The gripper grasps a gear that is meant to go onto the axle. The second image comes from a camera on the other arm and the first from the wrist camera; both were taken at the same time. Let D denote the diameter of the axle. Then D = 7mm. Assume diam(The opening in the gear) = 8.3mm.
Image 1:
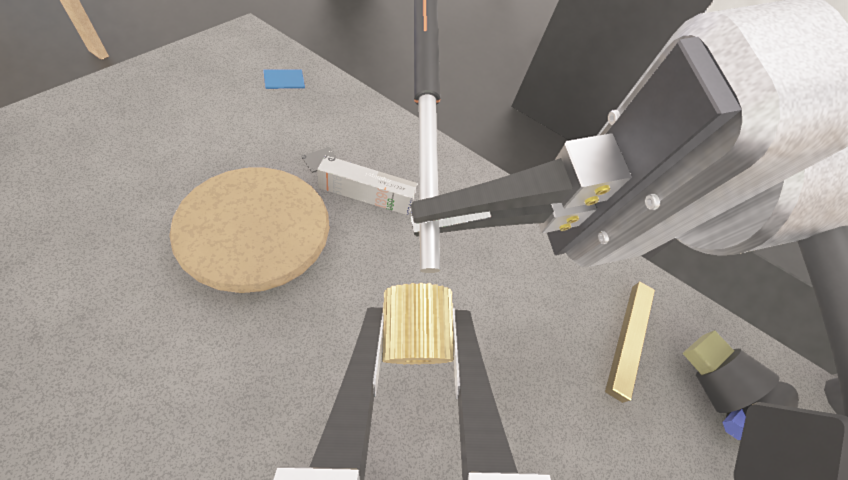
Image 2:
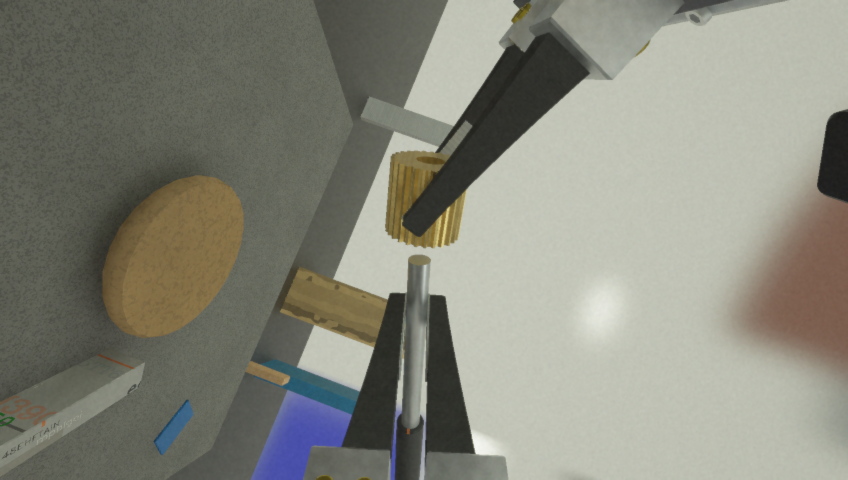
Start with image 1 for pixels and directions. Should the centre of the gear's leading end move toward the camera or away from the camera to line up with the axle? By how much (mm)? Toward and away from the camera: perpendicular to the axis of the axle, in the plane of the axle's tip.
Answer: away, 0.3 mm

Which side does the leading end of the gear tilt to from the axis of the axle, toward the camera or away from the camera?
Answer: away

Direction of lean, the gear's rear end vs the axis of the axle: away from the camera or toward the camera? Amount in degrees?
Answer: toward, 4°
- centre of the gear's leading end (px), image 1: [417, 292]
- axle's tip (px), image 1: [430, 270]
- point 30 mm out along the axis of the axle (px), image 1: [431, 362]
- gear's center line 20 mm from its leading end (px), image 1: [418, 354]
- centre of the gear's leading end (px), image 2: [422, 231]
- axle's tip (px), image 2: [419, 259]
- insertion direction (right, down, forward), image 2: [-0.06, 0.90, 0.43]
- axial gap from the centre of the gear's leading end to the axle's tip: 7.6 mm
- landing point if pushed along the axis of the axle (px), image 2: [420, 253]
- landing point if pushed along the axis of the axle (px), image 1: [417, 270]
